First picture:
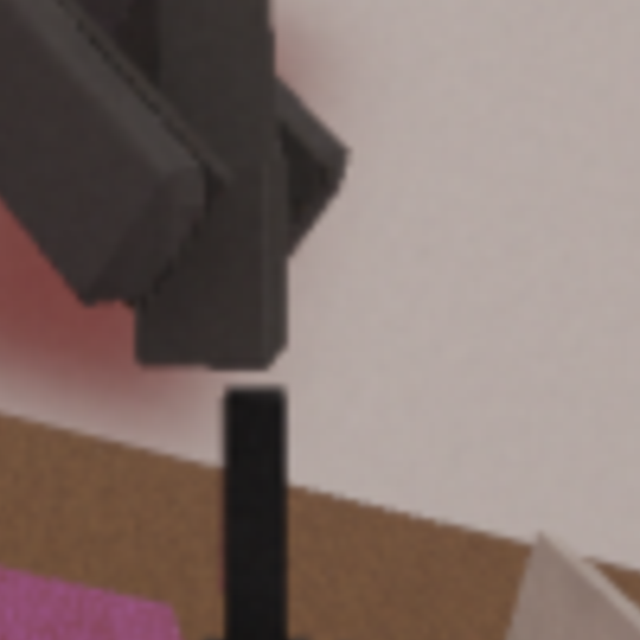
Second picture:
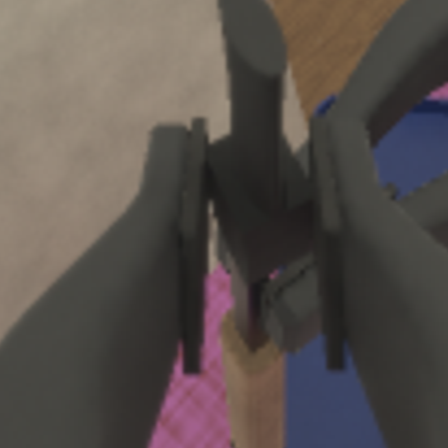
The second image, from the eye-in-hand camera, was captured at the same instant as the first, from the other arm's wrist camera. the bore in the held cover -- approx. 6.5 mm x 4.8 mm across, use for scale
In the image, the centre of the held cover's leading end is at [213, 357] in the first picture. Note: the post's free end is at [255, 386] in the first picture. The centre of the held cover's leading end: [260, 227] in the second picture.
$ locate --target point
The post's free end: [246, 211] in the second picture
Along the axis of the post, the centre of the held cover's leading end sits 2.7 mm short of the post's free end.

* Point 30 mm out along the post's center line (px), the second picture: [241, 117]
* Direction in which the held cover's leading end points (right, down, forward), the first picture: [0.00, 1.00, -0.03]
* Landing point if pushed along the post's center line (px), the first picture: [213, 386]
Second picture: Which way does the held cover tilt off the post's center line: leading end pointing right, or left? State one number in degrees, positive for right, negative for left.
0
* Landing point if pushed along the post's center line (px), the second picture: [260, 235]
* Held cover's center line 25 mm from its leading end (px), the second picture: [257, 150]
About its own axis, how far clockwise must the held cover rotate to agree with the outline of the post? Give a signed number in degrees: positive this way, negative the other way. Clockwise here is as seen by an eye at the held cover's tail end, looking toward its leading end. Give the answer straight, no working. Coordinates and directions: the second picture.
-9
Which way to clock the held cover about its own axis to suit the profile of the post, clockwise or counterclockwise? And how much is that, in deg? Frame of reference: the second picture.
9° counterclockwise
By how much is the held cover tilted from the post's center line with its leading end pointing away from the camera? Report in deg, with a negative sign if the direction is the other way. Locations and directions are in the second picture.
0
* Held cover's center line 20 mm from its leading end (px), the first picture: [214, 146]
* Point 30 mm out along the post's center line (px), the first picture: [254, 70]
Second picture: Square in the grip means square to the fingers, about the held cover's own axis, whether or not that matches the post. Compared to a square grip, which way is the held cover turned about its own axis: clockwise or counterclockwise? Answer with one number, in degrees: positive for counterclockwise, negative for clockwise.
25
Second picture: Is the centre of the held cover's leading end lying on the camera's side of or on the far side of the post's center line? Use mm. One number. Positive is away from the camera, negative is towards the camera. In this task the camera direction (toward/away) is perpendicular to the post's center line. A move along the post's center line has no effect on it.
-3.4
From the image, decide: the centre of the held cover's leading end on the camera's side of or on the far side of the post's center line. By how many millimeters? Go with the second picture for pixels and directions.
3.4 mm to the camera's side
